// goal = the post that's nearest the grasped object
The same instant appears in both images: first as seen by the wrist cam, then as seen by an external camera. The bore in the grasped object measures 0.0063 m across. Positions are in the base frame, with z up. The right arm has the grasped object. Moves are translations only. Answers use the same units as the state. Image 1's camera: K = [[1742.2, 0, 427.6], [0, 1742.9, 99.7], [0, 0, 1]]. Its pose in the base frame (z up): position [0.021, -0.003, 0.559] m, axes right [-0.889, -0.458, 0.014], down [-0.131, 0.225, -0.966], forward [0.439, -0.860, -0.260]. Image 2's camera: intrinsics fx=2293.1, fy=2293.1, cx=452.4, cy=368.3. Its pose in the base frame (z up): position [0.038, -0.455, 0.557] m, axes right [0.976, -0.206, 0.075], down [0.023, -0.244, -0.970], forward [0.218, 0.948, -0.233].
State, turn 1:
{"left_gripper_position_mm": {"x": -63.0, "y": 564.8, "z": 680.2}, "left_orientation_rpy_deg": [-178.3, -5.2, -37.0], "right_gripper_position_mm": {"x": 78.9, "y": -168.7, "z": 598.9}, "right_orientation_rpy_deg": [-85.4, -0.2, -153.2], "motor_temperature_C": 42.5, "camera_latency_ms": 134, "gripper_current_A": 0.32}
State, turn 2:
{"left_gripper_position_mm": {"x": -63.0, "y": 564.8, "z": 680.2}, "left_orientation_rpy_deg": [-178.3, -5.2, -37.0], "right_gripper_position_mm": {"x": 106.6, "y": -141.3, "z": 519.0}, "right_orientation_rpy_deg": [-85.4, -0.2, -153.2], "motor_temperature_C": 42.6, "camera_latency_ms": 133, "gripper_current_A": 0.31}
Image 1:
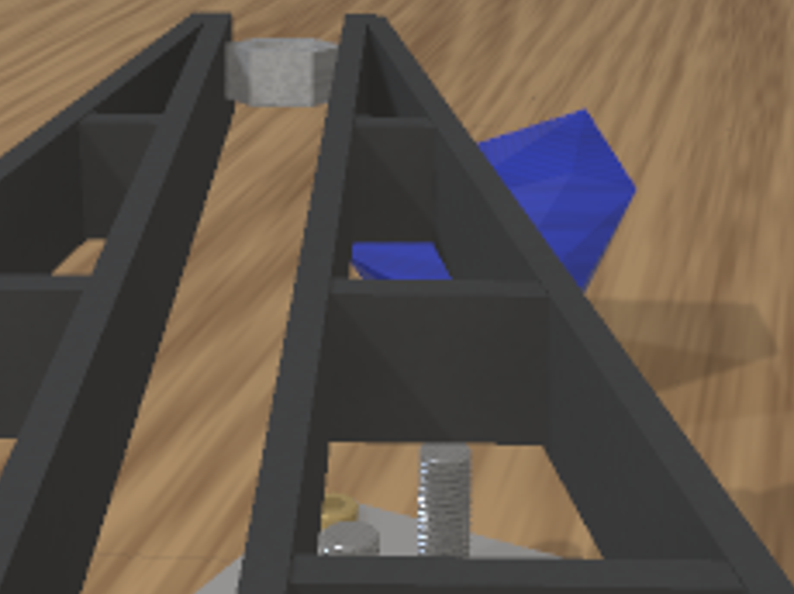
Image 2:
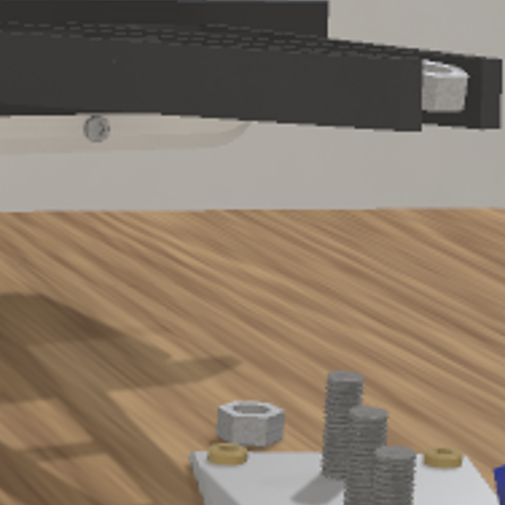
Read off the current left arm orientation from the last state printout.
[-178.3, -5.2, -37.0]
